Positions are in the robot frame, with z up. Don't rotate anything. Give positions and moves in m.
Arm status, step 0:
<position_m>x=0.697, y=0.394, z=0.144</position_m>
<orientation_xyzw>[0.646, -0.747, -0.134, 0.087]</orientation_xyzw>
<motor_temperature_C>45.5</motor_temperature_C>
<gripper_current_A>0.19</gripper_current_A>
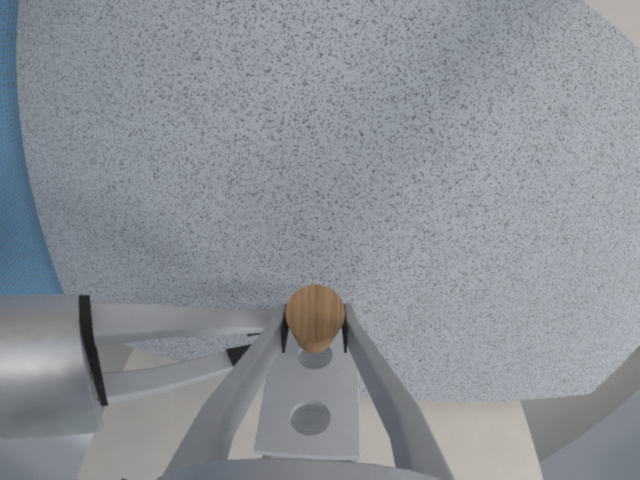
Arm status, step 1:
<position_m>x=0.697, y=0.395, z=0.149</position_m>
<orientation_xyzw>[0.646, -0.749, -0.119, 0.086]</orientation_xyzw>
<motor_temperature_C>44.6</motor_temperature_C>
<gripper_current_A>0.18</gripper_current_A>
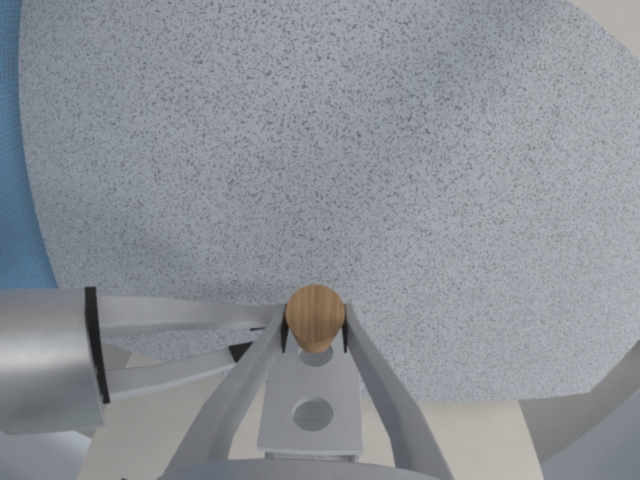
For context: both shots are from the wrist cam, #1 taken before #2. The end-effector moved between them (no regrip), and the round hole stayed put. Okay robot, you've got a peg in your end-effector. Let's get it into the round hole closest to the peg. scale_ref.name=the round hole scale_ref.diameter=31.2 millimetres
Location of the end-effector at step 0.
x=0.697, y=0.394, z=0.144
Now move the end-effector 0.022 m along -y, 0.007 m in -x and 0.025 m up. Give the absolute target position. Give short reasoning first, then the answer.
Now at x=0.697, y=0.395, z=0.149
Move by x=-0.007, y=-0.022, z=0.025
x: 0.697 - 0.007 = 0.690
y: 0.395 - 0.022 = 0.373
z: 0.149 + 0.025 = 0.174
So: x=0.690, y=0.373, z=0.174
